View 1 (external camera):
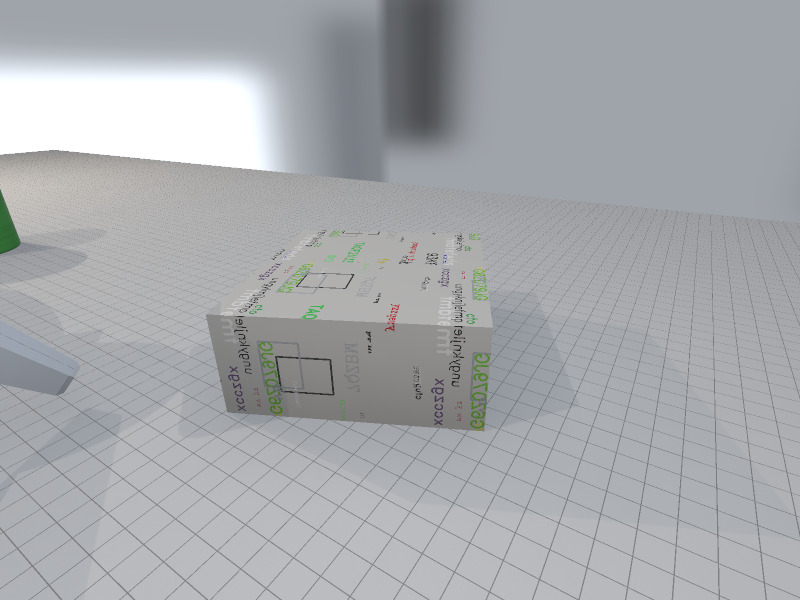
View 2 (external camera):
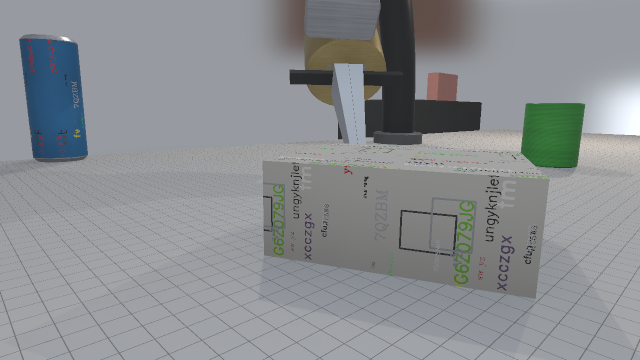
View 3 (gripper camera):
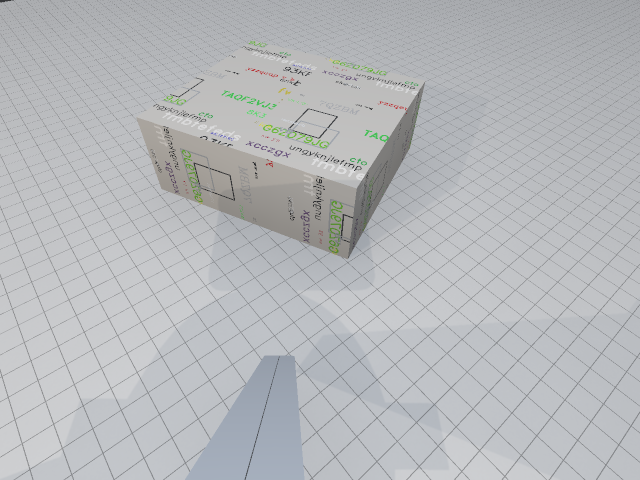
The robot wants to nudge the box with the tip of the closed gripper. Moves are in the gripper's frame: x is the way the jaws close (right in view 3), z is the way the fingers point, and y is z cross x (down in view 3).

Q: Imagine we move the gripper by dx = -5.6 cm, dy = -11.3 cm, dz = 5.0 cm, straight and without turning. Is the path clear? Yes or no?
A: Yes
